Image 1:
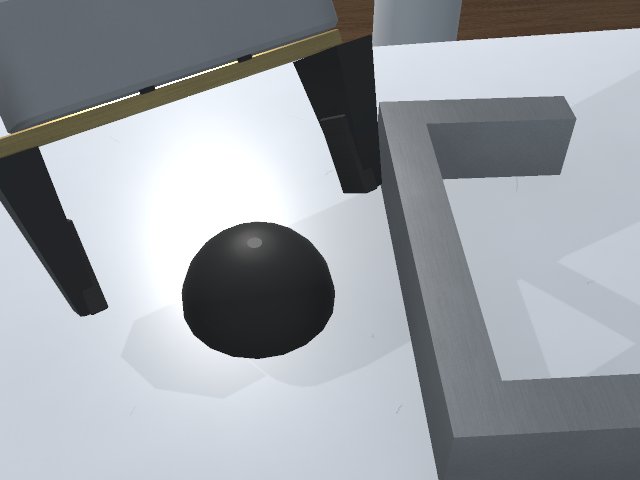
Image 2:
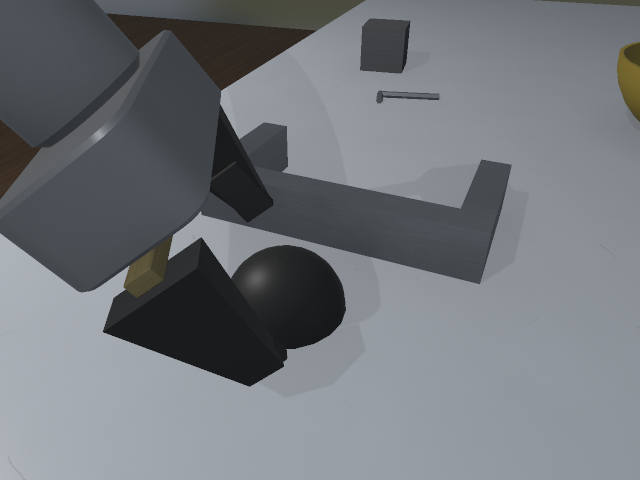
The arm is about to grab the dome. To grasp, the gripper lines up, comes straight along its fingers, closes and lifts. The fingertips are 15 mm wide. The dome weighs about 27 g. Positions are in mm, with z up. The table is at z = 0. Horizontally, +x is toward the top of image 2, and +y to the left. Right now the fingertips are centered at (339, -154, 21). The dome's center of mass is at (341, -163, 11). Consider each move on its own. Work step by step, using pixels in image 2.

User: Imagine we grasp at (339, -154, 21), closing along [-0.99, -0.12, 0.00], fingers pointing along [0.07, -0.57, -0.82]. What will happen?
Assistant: Open fingertips: (260, 214) and (267, 358)
Their height above the table: 21 mm
Way in: clear.
The fingers overlap it by 6 mm from their tips.
They meet a corner or a slope.
That's too steep for friction to hold.
Answer: It slips out of the fingers as they lift.

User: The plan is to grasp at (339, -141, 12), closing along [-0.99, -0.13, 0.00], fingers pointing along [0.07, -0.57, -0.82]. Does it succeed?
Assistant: Open fingertips: (234, 228) and (231, 375)
Their height above the table: 12 mm
Way in: clear.
The fingers overlap it by 5 mm from their tips.
They meet a corner or a slope.
That's too steep for friction to hold.
Answer: No

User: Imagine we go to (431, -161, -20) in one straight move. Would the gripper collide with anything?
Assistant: Path of the gripper's tip: (263, 273) to (290, 235)
Height above the table: 21 mm to -20 mm
After 6 mm, a finger hits the U-shaped steel part at (271, 196).
Answer: Yes
